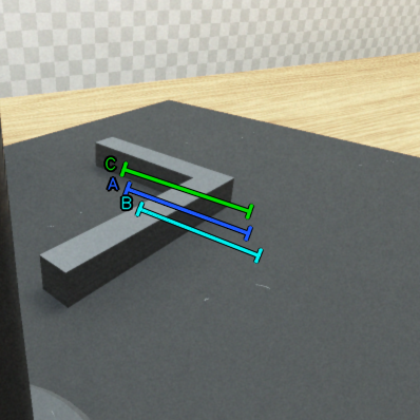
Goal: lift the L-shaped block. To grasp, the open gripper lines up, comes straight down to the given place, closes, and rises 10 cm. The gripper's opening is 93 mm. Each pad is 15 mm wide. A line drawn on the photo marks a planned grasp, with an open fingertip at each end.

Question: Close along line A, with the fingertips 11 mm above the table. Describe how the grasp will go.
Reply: It's held firmly, and lifts cleanly.
